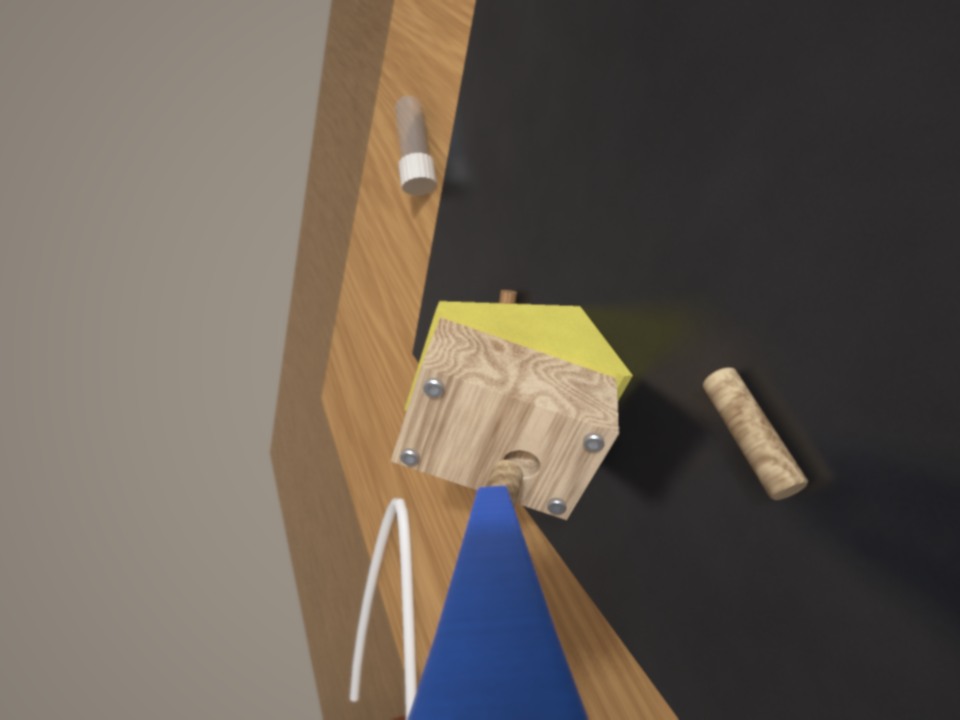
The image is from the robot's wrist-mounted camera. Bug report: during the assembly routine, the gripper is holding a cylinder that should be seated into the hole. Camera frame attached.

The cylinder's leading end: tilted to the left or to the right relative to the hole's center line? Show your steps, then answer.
Leading end at (507, 473)
10 mm back along its center line: (501, 491)
If it were straight, that would be at (503, 497)
The difference has a component of 3.2 px to the left
At about 3.54 px/mm, that's 3.2 / 3.54 = 0.9 mm
Its back end leans asin(0.9 / 10) = 5° that way, so its leading end points to the right
=> Right
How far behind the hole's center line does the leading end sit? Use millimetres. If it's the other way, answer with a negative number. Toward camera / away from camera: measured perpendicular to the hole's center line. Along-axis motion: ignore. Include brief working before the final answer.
Leading end at (507, 473), hole at (521, 465)
Gap along the axis ≈ 11.2 mm
Pushed straight in, it lands at (511, 447)
Its miss has a component of 16.0 px toward the viewer
Scale that way ≈ 2.34 px/mm
Offset = 16.0 / 2.34 = 6.8 mm
=> -6.8
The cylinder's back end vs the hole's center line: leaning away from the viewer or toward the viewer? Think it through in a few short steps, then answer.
If it were straight, the cylinder would be seen about 45° from end-on
It's seen about 34° from end-on
Its back end leans 45 - 34 = 11° toward the viewer, so its leading end points away from the viewer
=> Toward
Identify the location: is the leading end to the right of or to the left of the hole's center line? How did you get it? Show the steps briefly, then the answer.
Leading end at (507, 473), hole at (521, 465)
Gap along the axis ≈ 11.2 mm
Pushed straight in, it lands at (511, 447)
Its miss has a component of 11.9 px to the left
Scale that way ≈ 3.2 px/mm
Offset = 11.9 / 3.2 = 3.7 mm
=> Left
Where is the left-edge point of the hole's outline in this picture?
(503, 462)
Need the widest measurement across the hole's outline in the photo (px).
37 px
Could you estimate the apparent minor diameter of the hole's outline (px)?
26 px
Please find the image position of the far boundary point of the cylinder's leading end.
(505, 484)
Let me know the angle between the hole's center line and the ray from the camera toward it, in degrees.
44°
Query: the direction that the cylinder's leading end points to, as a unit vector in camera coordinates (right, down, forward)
[0.22, -0.37, 0.90]
